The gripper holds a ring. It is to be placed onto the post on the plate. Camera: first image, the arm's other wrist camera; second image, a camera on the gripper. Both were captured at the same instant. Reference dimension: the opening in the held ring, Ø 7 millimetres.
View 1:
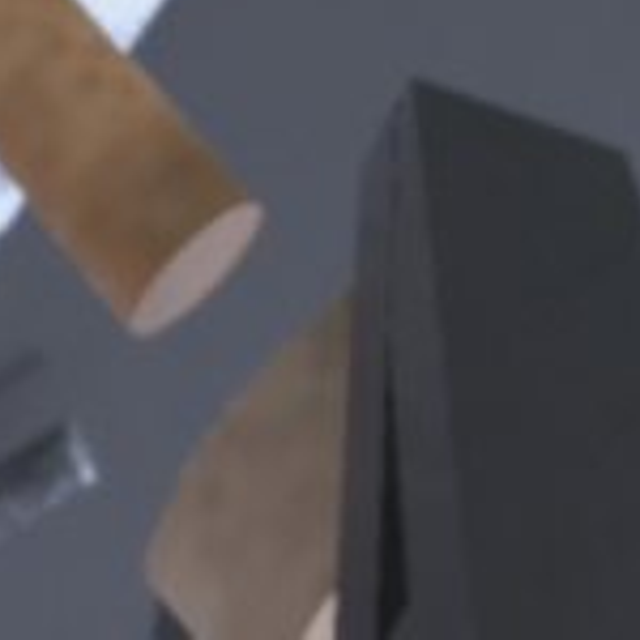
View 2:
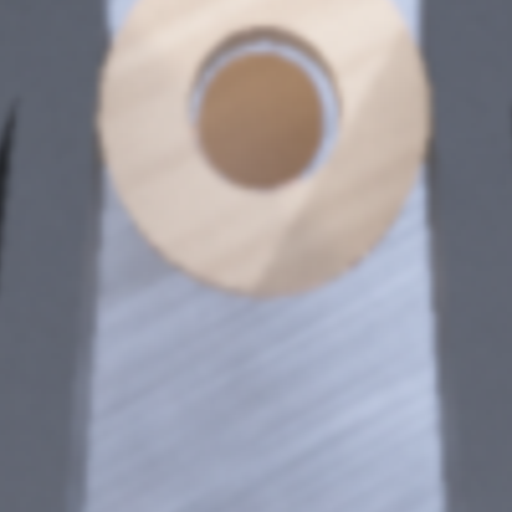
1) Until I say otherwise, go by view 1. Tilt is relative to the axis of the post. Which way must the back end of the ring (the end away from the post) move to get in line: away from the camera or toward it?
Away from the camera

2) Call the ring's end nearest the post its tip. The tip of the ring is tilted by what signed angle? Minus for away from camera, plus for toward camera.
-2°

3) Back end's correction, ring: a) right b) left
b

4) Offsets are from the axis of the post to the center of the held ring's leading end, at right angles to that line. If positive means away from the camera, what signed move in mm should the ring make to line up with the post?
+1 mm
